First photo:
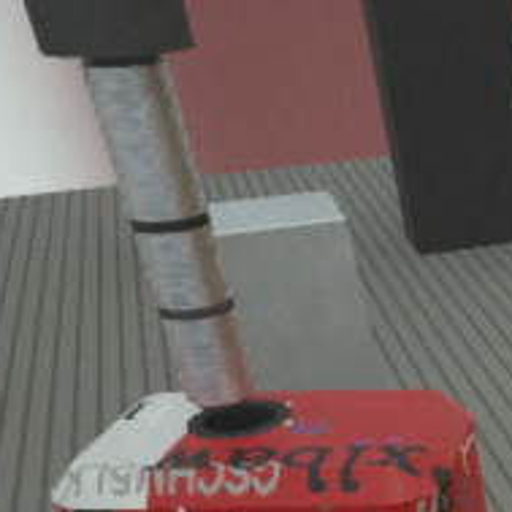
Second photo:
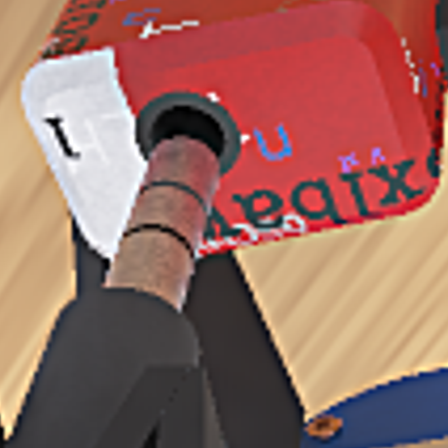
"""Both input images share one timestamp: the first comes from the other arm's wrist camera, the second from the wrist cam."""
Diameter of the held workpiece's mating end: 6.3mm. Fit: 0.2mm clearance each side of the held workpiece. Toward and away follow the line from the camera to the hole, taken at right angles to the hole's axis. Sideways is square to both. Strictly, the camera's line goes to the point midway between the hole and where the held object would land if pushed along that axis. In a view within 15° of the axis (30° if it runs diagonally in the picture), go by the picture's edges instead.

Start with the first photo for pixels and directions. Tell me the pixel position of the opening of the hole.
(239, 418)
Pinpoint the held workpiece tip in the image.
(225, 402)
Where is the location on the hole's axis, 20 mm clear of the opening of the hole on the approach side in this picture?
(177, 205)
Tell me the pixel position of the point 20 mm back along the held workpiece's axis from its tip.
(159, 181)
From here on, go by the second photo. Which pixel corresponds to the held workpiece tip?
(186, 162)
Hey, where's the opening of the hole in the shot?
(188, 137)
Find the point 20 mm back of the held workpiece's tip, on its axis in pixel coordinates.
(149, 277)
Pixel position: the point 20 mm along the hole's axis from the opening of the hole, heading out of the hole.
(150, 249)
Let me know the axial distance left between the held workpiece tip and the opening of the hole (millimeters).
2.3 mm
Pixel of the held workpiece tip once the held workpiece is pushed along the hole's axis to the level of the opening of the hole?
(190, 151)
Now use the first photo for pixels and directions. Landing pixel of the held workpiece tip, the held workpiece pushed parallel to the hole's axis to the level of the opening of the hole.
(231, 424)
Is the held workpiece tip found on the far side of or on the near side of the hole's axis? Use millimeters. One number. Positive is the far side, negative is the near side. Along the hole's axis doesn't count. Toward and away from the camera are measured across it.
-1.1
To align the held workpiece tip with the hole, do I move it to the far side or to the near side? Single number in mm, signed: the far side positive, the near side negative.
1.1
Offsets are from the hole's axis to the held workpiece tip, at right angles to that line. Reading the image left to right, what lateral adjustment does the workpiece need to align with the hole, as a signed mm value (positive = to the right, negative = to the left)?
+0.9 mm
